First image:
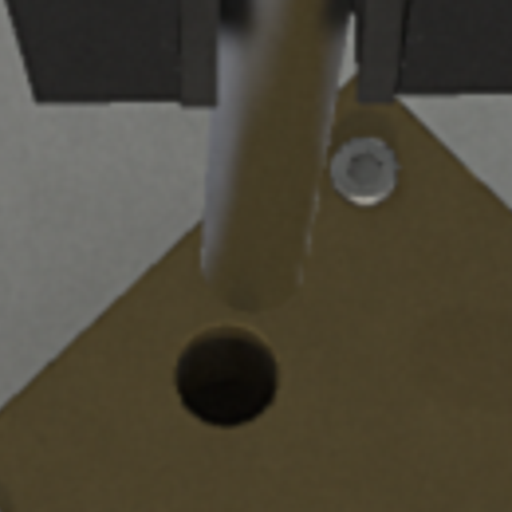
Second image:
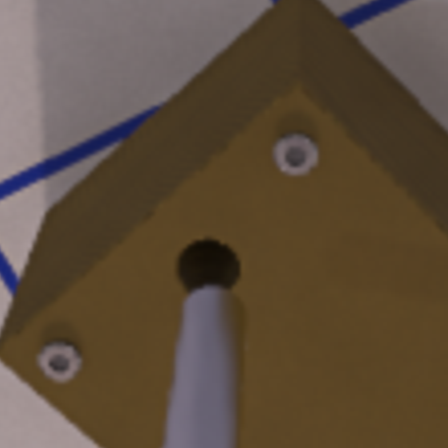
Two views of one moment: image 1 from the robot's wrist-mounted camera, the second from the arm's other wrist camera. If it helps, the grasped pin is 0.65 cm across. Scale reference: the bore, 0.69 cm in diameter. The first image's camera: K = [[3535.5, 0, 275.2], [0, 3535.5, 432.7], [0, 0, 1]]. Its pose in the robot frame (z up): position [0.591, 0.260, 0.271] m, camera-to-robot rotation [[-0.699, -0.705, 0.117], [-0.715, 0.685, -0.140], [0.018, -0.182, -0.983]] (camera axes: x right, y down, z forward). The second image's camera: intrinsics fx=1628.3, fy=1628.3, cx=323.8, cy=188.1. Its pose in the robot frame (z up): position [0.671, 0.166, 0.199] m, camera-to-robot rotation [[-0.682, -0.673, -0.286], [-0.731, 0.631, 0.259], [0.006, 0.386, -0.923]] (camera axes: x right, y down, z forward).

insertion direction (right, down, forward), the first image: [-0.02, 0.18, 0.98]
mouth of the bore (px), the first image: (226, 375)
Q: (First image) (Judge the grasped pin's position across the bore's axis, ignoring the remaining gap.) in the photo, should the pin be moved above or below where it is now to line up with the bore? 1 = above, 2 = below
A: 2
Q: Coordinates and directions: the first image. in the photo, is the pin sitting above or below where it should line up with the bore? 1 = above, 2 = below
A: 1
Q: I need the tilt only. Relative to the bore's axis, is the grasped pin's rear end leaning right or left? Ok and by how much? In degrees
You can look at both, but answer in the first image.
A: right, 1°
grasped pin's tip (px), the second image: (213, 316)
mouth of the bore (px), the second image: (208, 268)
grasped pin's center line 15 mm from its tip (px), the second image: (206, 394)
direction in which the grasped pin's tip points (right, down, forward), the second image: [-0.02, -0.39, 0.92]
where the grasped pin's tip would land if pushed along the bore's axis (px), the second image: (223, 239)
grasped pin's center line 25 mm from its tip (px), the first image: (265, 157)
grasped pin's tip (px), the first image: (253, 261)
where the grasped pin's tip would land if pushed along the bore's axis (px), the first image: (250, 323)
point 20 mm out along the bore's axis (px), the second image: (196, 357)
